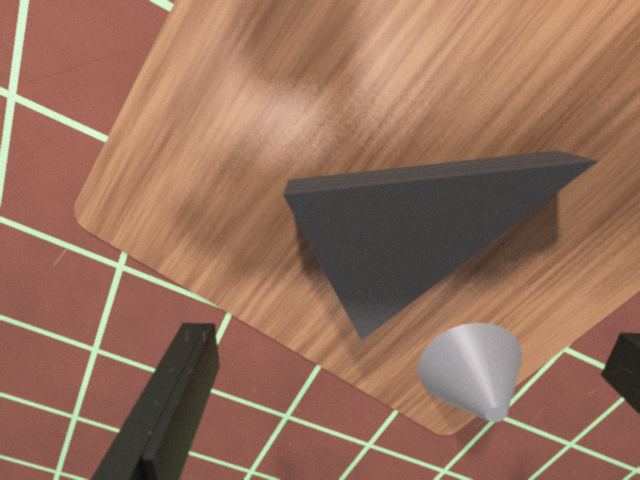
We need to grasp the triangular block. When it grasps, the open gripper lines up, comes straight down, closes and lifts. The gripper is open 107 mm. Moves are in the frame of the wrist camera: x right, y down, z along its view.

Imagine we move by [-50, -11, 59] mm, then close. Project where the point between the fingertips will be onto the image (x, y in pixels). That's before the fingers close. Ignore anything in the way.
[265, 283]

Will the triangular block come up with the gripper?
No
